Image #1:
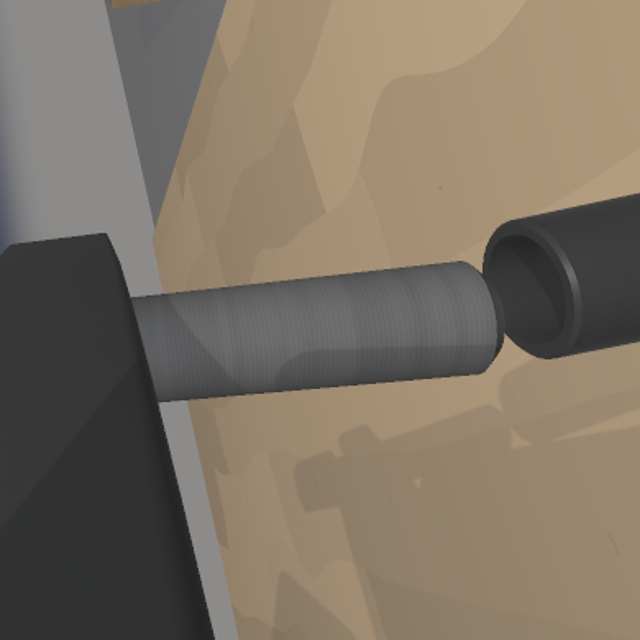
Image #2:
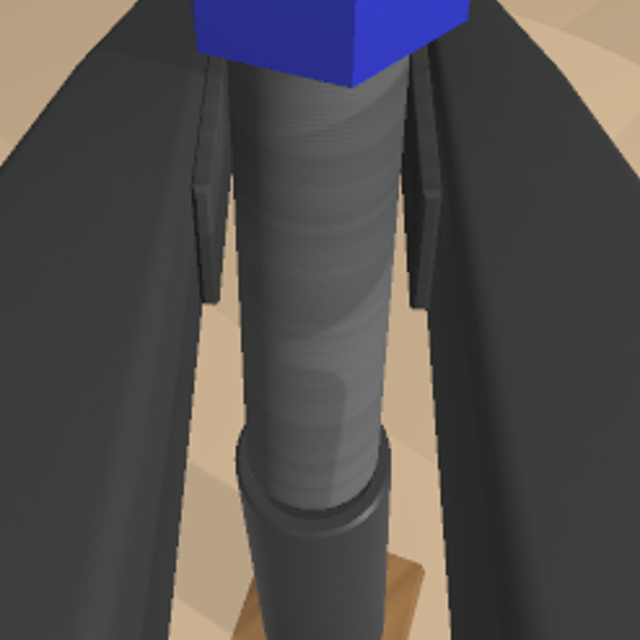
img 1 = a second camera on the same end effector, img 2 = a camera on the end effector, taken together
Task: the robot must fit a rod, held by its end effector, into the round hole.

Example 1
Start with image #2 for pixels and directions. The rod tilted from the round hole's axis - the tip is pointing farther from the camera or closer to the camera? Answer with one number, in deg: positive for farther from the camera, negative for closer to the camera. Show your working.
If it were straight, the rod would be seen about 24° from end-on
It's seen about 31° from end-on
Its tail end leans 31 - 24 = 7° farther from the camera, so its tip points closer to the camera
Answer: -7

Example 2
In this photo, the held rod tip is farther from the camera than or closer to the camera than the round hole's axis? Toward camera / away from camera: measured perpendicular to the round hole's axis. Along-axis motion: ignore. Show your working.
Image #2: tip at [312, 455], round hole at [313, 455]
Image #1: tip at [481, 316], round hole at [524, 290]
Let g be the gap along the axis, d the offset away from image #2's camera, and s the offset to the right in image #2
s ≈ -0.1 mm
In image #2 it looks 0.0 mm out along the axis: 0.4 g + 0.91 d = 0.0
In image #1 it looks 4.0 mm out along the axis: 0.86 g + 0.39 d - 0.33 s = 4.0
Solving: g = 5.8 mm, d = -2.5 mm
Answer: closer

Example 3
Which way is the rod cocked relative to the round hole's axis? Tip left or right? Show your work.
Tip at [312, 455]
30 mm back along its center line: [315, 226]
If it were straight, that would be at [299, 267]
The difference has a component of 18.5 px right
At about 14.19 px/mm, that's 18.5 / 14.19 = 1.3 mm
Its tail end leans asin(1.3 / 30) = 2° that way, so its tip points left
Answer: left
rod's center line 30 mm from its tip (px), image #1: [178, 346]
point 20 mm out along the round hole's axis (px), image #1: [328, 330]
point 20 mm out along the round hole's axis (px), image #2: [306, 347]
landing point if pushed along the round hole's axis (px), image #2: [313, 482]
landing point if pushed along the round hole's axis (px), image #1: [540, 304]
